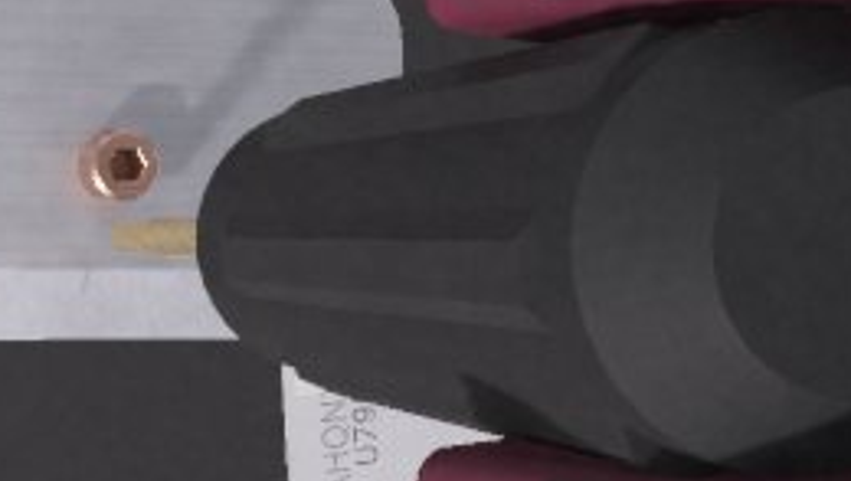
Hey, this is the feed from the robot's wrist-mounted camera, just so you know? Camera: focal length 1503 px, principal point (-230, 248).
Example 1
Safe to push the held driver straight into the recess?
No. Swing the held driver's back end 6° away from the camera, pivoting on its leading end. Move the held driver 6.5 mm up in the image and 0.6 mm away from the camera. Then guide it straight in.
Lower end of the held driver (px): (125, 236)
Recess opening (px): (127, 165)
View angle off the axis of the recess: 22°
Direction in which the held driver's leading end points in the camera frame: [-0.05, -0.01, 1.00]
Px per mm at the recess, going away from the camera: 10.4
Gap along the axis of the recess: 1.2 mm
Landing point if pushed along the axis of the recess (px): (121, 236)
